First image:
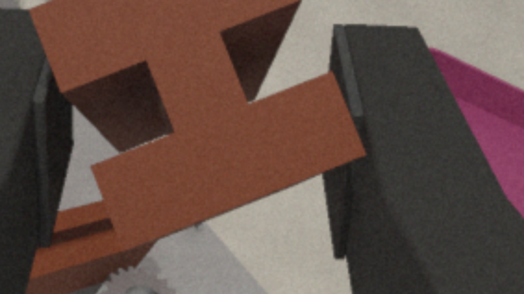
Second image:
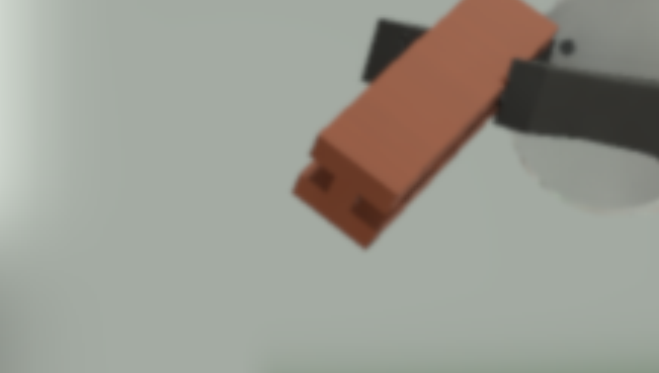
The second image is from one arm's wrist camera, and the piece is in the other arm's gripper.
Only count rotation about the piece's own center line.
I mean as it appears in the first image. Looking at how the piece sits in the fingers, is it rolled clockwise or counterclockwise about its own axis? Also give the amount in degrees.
Counterclockwise, 24°
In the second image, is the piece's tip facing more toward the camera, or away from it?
Toward
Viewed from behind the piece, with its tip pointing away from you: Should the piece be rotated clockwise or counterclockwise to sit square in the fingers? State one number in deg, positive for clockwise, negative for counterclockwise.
24
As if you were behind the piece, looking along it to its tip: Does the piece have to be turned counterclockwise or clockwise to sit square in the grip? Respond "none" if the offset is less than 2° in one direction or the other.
Clockwise
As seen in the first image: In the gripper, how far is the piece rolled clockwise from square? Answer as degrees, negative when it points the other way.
-24
